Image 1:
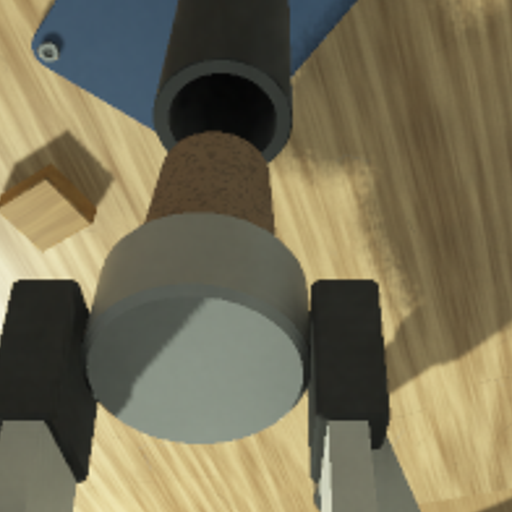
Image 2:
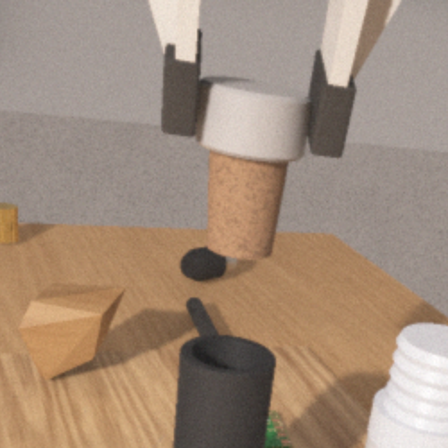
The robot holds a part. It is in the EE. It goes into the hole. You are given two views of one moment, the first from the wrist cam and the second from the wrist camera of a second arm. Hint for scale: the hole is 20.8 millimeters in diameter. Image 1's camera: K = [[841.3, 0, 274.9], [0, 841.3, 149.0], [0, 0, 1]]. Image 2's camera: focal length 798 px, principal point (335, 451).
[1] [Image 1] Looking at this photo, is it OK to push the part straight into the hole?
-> No. Move the part 6.5 mm to the far side. Then slide it straight in.
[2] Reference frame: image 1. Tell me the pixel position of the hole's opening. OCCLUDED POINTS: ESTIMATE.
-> (222, 120)
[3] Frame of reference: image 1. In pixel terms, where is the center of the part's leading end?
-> (215, 178)
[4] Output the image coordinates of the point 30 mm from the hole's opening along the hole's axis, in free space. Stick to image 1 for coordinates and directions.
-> (213, 218)
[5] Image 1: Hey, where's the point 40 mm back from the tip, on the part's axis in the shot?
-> (195, 373)
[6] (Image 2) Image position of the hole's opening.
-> (228, 353)
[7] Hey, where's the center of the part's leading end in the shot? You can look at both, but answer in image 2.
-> (239, 248)
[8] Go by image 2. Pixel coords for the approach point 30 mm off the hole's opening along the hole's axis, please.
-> (239, 247)
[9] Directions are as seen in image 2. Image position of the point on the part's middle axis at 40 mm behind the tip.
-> (256, 88)
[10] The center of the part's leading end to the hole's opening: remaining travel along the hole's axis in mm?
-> 27.8 mm
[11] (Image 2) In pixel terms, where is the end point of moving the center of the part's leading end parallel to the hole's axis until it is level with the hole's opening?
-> (229, 344)
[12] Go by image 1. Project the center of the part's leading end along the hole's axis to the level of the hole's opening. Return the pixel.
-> (224, 91)
